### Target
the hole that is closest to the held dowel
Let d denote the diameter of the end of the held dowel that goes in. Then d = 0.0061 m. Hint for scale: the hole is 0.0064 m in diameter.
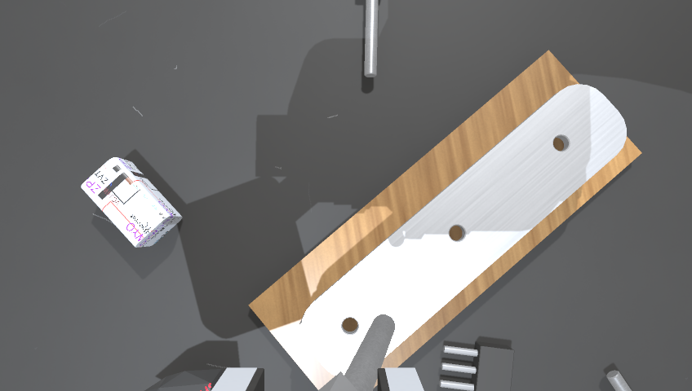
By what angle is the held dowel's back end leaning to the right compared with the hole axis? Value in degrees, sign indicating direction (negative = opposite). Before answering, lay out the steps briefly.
Tip at (384, 325)
30 mm back along its center line: (362, 374)
If it were straight, that would be at (397, 357)
The difference has a component of 34.9 px to the left
At about 5.06 px/mm, that's 34.9 / 5.06 = 6.9 mm
Its back end leans asin(6.9 / 30) = 13° that way, so its tip points to the right
Answer: -13
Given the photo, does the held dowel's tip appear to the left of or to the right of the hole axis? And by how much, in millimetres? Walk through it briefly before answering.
Tip at (384, 325), hole at (350, 326)
Gap along the axis ≈ 62.0 mm
Pushed straight in, it lands at (370, 292)
Its miss has a component of 20.7 px to the right
Scale that way ≈ 2.52 px/mm
Offset = 20.7 / 2.52 = 8.2 mm
Answer: 8.2 mm right
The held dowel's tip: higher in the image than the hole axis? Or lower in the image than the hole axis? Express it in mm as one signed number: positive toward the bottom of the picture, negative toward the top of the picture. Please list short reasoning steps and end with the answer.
Tip at (384, 325), hole at (350, 326)
Gap along the axis ≈ 62.0 mm
Pushed straight in, it lands at (370, 292)
Its miss has a component of 33.6 px toward the top of the picture
Scale that way ≈ 2.56 px/mm
Offset = 33.6 / 2.56 = 13.1 mm
Answer: -13.1
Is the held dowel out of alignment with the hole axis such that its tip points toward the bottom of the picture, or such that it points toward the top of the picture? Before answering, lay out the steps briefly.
Tip at (384, 325)
30 mm back along its center line: (362, 374)
If it were straight, that would be at (397, 357)
The difference has a component of 19.1 px toward the bottom of the picture
At about 5.18 px/mm, that's 19.1 / 5.18 = 3.7 mm
Its back end leans asin(3.7 / 30) = 7° that way, so its tip points toward the top of the picture
Answer: Up
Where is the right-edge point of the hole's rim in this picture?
(358, 326)
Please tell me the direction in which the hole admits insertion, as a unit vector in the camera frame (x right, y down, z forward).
[0.00, 0.07, 1.00]
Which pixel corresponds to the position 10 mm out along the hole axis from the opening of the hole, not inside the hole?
(350, 331)
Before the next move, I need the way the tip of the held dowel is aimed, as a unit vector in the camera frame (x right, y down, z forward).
[0.23, -0.05, 0.97]
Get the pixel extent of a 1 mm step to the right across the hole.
2.5
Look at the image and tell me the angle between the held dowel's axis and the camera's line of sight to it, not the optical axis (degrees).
21
